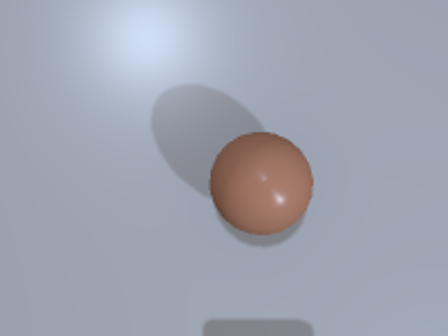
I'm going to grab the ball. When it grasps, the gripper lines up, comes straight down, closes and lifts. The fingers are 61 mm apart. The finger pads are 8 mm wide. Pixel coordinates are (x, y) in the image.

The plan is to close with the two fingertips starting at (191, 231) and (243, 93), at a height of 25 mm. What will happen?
It slips out as the fingers close.
